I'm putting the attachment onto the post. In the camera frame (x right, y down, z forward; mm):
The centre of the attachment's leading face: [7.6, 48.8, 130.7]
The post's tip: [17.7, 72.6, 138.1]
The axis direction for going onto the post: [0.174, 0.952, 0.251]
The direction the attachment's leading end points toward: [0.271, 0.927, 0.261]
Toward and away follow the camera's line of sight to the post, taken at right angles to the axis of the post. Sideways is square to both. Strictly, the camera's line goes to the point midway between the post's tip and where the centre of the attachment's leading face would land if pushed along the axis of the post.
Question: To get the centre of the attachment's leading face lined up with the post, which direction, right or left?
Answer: Right
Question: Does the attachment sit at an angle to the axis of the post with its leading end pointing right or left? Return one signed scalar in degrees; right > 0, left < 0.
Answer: 5.7
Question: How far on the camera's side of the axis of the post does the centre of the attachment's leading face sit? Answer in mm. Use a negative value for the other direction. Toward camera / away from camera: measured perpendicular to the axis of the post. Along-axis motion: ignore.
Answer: 1
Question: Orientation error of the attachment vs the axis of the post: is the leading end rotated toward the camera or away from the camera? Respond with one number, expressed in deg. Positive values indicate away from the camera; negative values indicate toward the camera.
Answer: 0.7
